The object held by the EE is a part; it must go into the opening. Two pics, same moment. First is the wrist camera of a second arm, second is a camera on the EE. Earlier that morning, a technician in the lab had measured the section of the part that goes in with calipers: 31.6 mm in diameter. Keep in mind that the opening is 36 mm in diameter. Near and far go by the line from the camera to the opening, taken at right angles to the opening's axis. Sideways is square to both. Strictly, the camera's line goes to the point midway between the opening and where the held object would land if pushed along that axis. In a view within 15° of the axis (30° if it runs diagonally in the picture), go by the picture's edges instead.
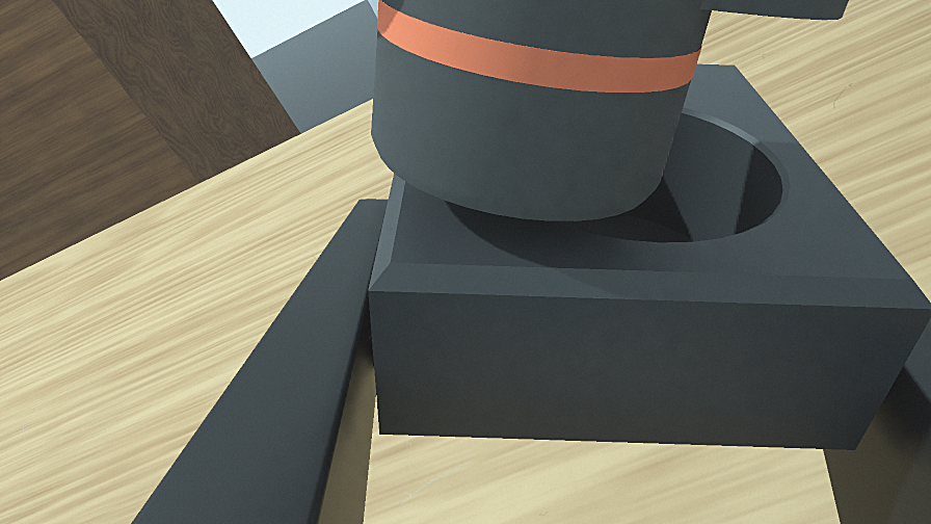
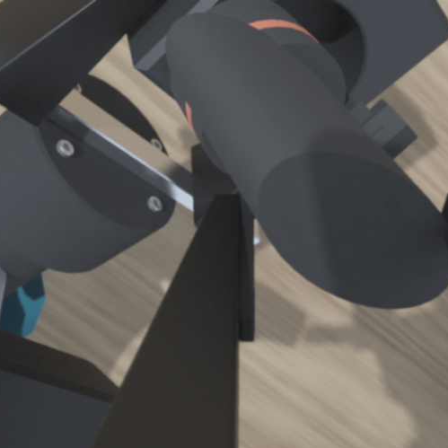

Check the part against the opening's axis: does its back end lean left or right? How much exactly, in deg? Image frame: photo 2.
8° right

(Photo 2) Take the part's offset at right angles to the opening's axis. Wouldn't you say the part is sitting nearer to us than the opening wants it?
Yes

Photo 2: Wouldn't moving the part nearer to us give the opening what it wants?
No

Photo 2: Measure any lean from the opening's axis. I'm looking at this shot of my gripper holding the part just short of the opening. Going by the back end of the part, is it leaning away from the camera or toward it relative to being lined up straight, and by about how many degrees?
Away from the camera, 4°

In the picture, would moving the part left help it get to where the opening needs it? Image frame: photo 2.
No
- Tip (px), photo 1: (514, 157)
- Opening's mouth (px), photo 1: (628, 155)
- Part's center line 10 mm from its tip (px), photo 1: (530, 67)
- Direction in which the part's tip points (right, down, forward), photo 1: [-0.13, 0.86, 0.50]
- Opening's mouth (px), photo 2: (294, 71)
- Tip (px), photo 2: (235, 63)
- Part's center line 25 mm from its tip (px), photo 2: (282, 125)
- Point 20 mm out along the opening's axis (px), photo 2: (321, 118)
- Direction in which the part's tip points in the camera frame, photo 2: [-0.37, -0.67, 0.65]
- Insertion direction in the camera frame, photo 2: [-0.23, -0.69, 0.68]
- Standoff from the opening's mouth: 3.3 mm
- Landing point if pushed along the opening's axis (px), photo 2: (232, 56)
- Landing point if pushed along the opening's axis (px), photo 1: (512, 183)

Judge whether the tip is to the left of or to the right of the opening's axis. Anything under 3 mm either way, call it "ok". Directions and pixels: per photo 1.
Left

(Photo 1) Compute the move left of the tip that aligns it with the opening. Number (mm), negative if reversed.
-13.0
